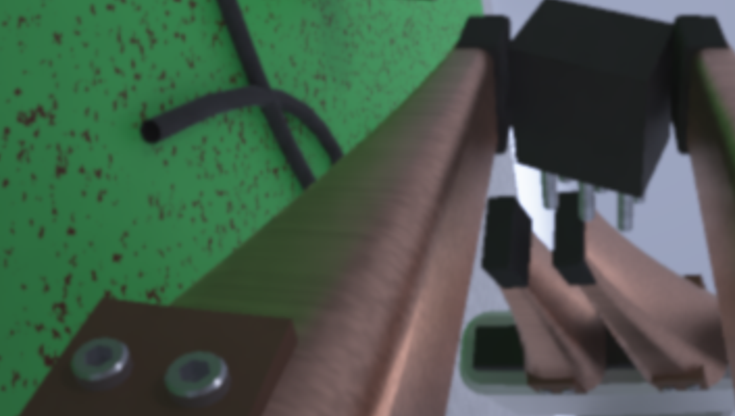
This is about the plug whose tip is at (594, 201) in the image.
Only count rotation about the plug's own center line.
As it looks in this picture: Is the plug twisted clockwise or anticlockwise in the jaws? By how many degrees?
21° clockwise

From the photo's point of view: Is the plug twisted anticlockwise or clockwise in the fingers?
clockwise
